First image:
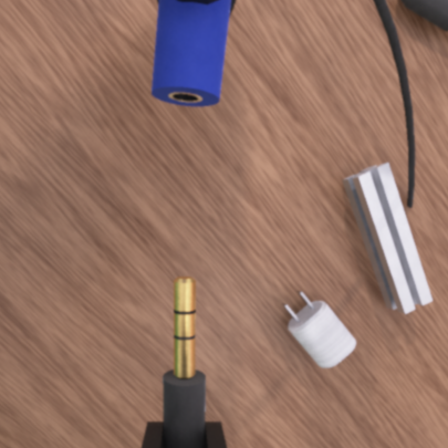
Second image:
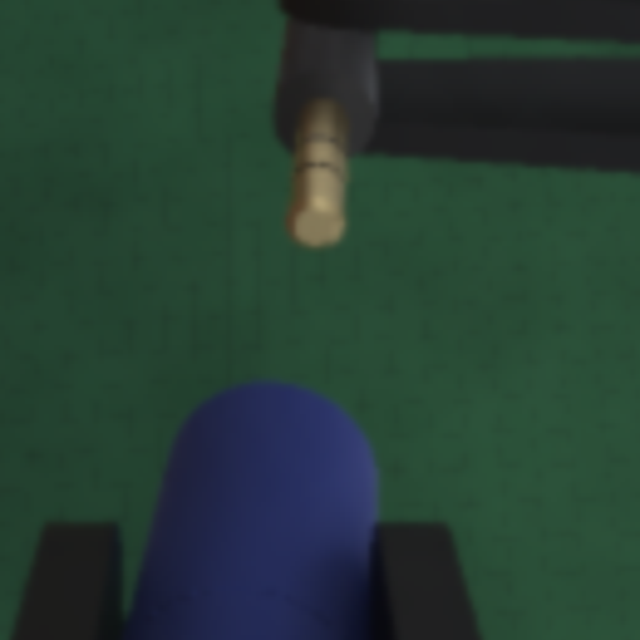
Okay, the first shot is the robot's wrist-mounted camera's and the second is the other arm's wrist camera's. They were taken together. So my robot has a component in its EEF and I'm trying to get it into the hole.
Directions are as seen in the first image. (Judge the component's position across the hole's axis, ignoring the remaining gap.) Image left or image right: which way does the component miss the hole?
Image right
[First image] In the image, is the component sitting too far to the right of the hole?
Yes
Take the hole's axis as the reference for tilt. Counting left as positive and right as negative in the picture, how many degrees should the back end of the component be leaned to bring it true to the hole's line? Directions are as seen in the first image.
6°
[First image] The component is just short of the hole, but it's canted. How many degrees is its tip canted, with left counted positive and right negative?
+6°
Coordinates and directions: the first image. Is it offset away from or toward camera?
Toward
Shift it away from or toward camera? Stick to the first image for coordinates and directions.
Away
